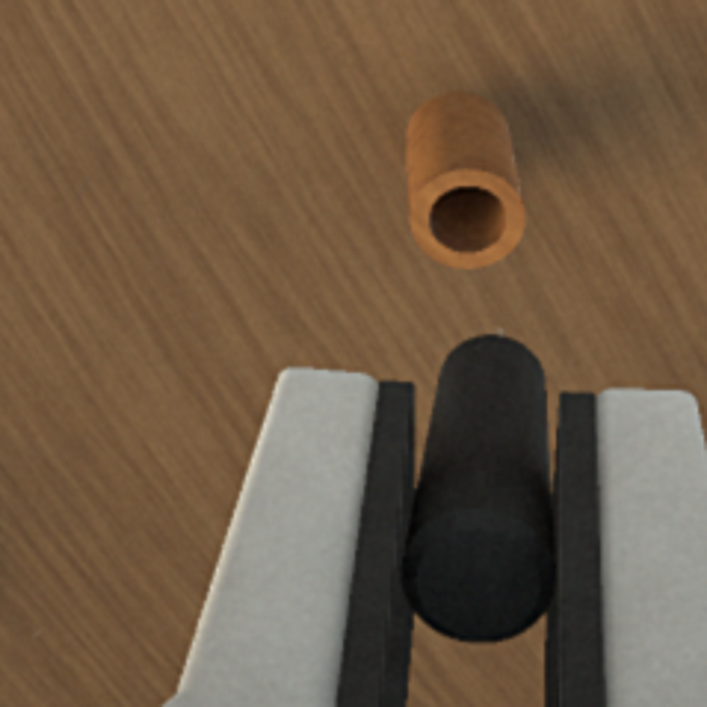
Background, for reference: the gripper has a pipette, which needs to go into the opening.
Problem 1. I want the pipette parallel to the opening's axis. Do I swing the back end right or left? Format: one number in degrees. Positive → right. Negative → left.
3

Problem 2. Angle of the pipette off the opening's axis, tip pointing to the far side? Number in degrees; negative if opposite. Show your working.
If it were straight, the pipette would be seen about 33° from end-on
It's seen about 14° from end-on
Its back end leans 33 - 14 = 19° to the near side, so its tip points to the far side
=> 19

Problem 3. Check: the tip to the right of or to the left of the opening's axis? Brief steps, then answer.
Tip at (496, 333), opening at (467, 219)
Gap along the axis ≈ 28.1 mm
Pushed straight in, it lands at (477, 203)
Its miss has a component of 12.1 px right
Scale that way ≈ 8.64 px/mm
Offset = 12.1 / 8.64 = 1.4 mm
=> Right

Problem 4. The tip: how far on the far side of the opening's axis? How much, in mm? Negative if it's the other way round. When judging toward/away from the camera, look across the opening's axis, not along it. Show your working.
Tip at (496, 333), opening at (467, 219)
Gap along the axis ≈ 28.1 mm
Pushed straight in, it lands at (477, 203)
Its miss has a component of 15.5 px to the near side
Scale that way ≈ 7.47 px/mm
Offset = 15.5 / 7.47 = 2.1 mm
=> -2.1

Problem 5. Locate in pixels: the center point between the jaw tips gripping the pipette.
(483, 496)

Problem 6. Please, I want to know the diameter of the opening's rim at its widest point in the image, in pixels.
78 px

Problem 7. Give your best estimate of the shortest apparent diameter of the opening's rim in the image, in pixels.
67 px

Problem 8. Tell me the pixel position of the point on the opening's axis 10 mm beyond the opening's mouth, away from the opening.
(473, 262)
